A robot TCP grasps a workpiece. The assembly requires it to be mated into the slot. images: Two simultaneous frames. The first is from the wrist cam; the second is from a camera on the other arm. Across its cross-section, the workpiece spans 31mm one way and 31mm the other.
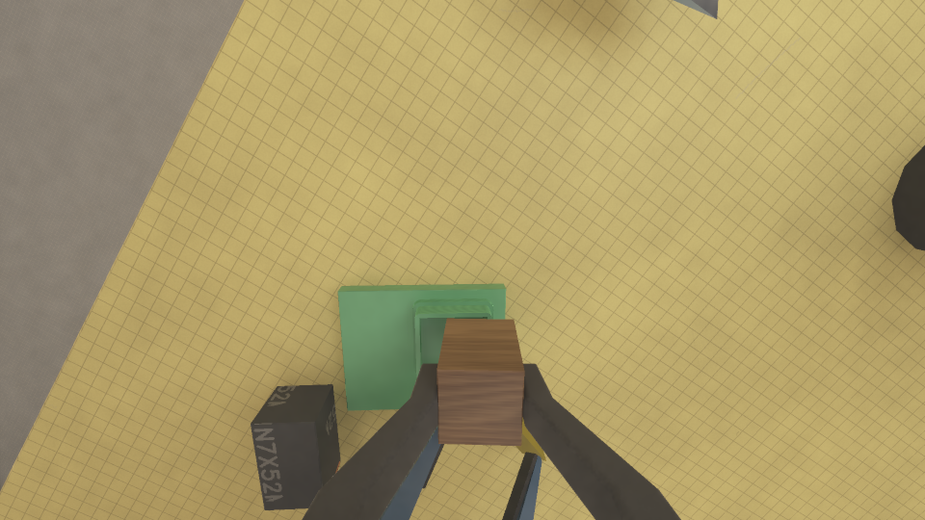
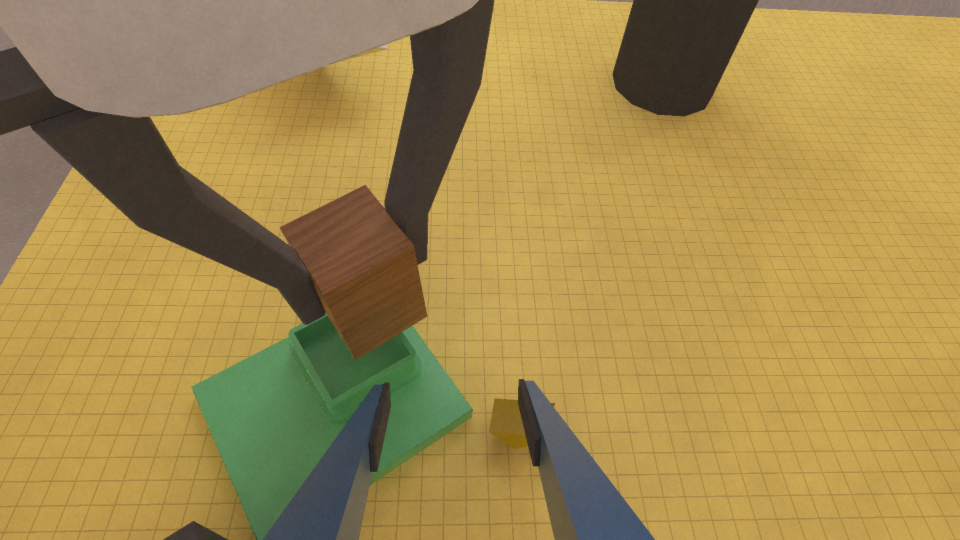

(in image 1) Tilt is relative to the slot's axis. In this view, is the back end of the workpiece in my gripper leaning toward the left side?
Yes
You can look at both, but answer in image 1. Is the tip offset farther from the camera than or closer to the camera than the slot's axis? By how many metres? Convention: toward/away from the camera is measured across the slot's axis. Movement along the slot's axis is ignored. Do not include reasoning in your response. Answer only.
0.003 m closer
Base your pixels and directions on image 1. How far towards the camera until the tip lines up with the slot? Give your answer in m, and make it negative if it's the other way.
-0.003
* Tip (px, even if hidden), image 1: x=479, y=349
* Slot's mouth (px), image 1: x=453, y=348
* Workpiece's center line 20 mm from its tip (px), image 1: x=480, y=370
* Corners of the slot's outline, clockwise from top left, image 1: x=419, y=318, x=487, y=316, x=486, y=377, x=421, y=379
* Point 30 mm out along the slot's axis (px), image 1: x=455, y=381
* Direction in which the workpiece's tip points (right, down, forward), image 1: [0.04, -0.25, 0.97]
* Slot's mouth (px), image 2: x=351, y=343
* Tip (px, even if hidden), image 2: x=372, y=308
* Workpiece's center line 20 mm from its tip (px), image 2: x=362, y=281
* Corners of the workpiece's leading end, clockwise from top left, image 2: x=319, y=301, x=386, y=263, x=426, y=316, x=356, y=359
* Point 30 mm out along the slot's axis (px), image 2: x=340, y=302
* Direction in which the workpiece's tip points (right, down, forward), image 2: [0.01, 0.55, 0.84]
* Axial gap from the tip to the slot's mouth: 0.009 m
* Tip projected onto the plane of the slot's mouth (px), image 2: x=374, y=320
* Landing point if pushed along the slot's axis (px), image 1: x=478, y=340
